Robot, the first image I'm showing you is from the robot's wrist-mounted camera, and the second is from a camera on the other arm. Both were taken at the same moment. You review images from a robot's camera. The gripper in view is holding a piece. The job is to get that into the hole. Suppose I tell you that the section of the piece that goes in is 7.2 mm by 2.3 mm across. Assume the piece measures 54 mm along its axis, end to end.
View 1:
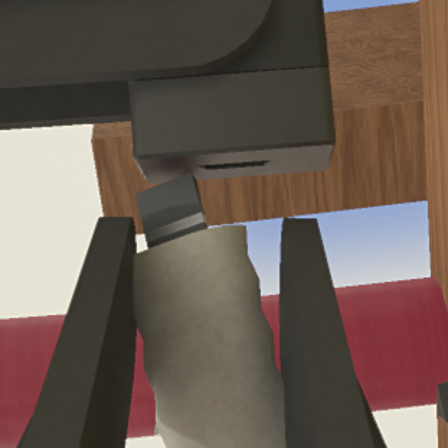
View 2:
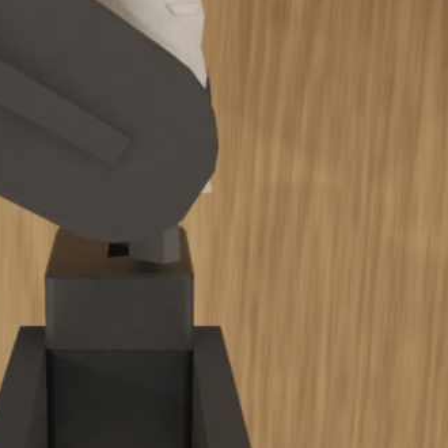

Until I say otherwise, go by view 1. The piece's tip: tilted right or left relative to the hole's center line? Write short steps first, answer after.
Tip at (168, 183)
20 mm back along its center line: (213, 372)
If it were straight, that would be at (180, 378)
The difference has a component of 33.7 px right
At about 9.92 px/mm, that's 33.7 / 9.92 = 3.4 mm
Its rear end leans asin(3.4 / 20) = 10° that way, so its tip points left
=> left

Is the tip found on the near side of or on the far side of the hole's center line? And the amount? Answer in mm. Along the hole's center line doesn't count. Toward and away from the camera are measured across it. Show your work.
View 1: tip at (168, 183), hole at (236, 165)
View 2: tip at (156, 260), hole at (120, 247)
Let g be the gap along the axis, d the offset away from view 1's camera, and s the offset to the right in view 1
s ≈ -7.1 mm
In view 1 it looks 1.4 mm out along the axis: 0.98 g + 0.18 d + 0.01 s = 1.4
In view 2 it looks 3.6 mm across the axis (right is positive): 1.0 d + 0.05 s = 3.6
Solving: g = 0.8 mm, d = 4.0 mm
=> 4.0 mm to the far side

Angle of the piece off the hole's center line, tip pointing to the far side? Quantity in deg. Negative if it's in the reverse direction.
3

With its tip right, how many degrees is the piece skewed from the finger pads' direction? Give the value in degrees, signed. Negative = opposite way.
-14

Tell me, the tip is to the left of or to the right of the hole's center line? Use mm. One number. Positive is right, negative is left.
-7.1

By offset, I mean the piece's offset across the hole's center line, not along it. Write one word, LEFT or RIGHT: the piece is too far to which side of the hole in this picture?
LEFT

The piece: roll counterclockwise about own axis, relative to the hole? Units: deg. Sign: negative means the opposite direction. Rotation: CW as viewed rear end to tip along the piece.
28
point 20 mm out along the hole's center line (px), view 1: (251, 365)
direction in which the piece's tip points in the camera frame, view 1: [-0.24, -0.92, 0.29]
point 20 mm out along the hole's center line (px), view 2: (119, 57)
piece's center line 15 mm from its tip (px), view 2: (149, 108)
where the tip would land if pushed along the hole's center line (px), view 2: (156, 266)
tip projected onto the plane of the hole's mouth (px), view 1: (168, 177)
